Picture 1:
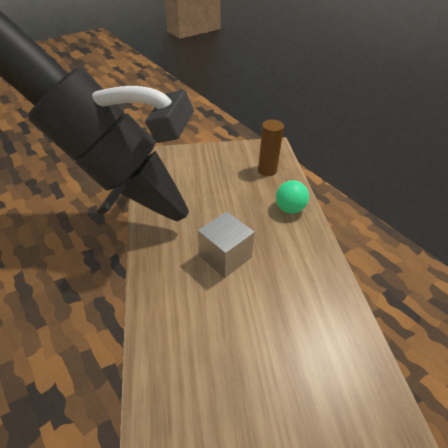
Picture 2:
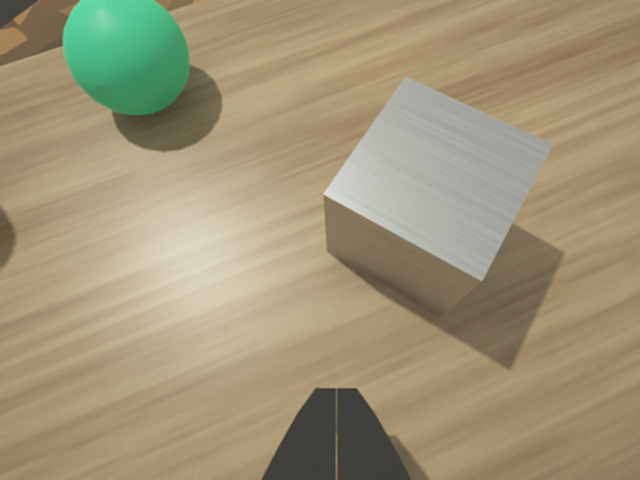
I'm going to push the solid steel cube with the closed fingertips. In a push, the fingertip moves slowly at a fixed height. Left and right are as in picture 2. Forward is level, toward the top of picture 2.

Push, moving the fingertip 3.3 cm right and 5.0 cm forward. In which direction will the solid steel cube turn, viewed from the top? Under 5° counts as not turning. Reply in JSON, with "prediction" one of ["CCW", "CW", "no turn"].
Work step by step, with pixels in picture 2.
The push goes from [336, 411] to [453, 217].
In picture 2, it goes mostly up.
The center of mass is at [423, 205].
The push's line passes right of the center of mass.
Pushing up, right of the center of mass, turns it counterclockwise.
Answer: {"prediction": "CCW"}

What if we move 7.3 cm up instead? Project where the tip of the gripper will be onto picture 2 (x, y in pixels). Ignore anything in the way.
[336, 418]
